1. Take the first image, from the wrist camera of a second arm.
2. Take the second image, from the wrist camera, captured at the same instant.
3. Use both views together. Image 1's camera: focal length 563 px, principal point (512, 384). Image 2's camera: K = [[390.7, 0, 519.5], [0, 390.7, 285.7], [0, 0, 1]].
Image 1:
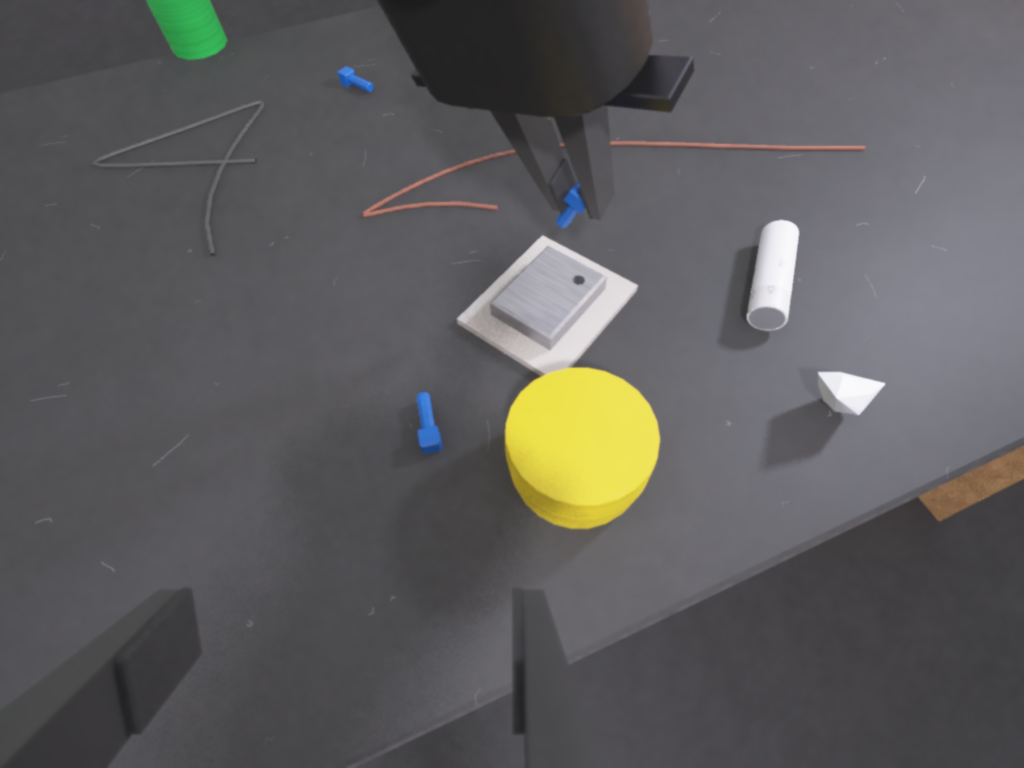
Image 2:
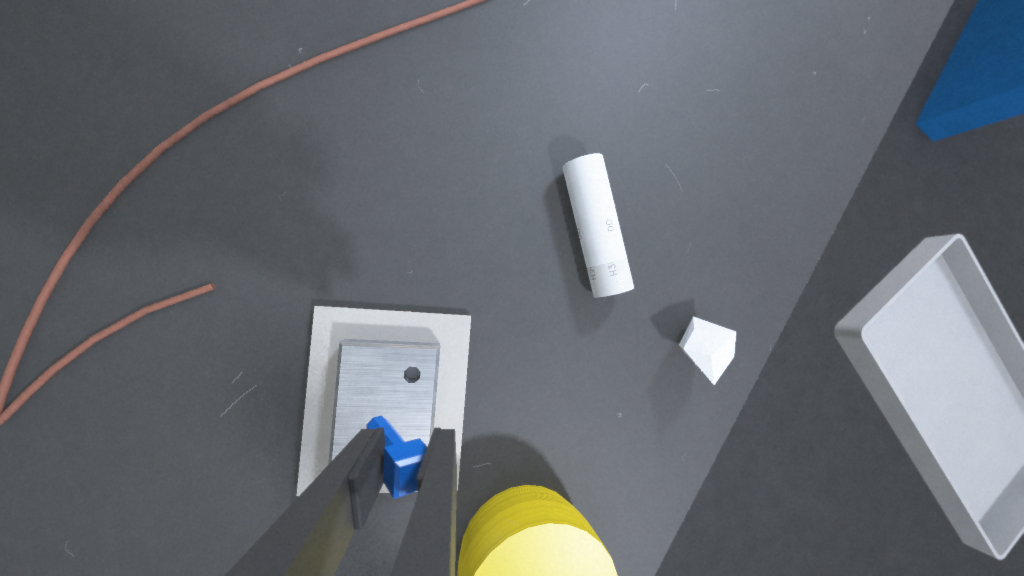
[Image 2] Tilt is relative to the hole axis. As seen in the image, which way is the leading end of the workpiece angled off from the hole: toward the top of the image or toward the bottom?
top
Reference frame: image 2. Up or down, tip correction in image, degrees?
Down 9°
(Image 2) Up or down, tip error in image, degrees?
Up 9°
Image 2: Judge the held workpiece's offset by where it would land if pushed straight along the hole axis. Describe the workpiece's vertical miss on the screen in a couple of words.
Too far down
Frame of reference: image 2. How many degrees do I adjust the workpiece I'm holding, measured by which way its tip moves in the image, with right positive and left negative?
24°
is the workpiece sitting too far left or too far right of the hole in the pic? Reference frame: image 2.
too far left
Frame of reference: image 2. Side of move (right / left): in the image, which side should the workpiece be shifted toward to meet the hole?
Right
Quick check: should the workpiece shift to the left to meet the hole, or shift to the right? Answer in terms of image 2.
It should shift to the right.
